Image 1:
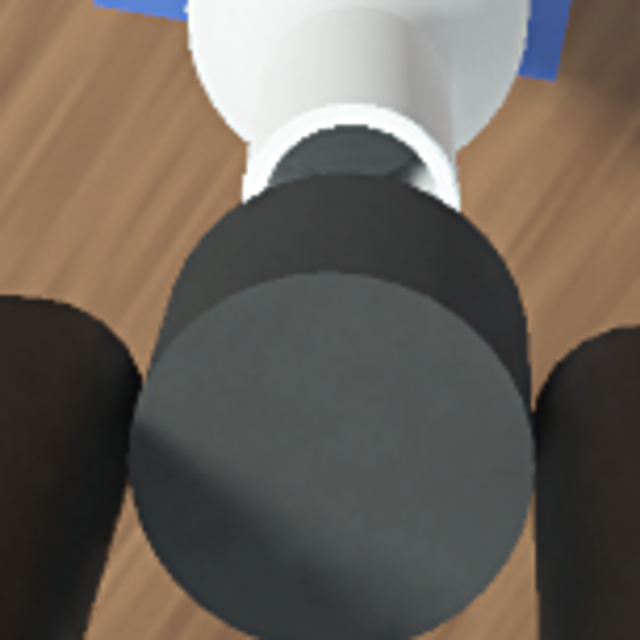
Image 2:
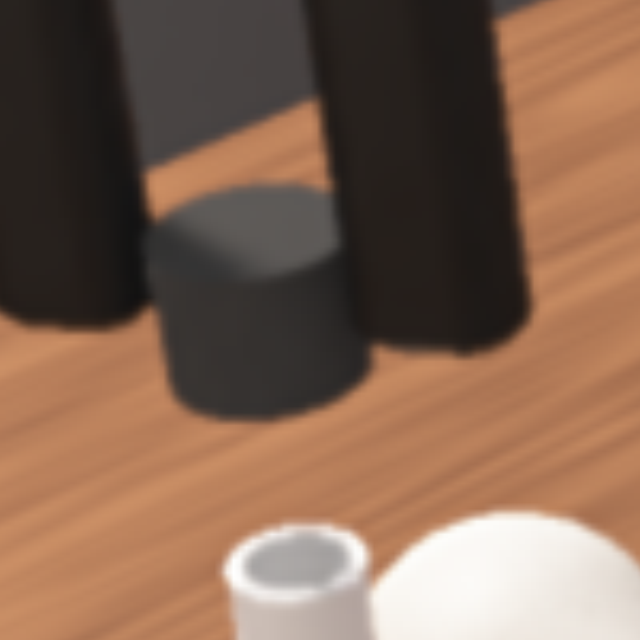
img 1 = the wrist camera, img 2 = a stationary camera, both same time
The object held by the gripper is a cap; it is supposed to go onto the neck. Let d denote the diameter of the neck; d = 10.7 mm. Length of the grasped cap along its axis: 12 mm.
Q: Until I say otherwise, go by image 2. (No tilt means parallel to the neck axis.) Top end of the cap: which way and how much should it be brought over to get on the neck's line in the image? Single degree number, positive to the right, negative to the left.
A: 2°
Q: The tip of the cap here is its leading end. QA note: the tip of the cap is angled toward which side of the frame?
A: Right
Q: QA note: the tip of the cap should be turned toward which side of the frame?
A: Left
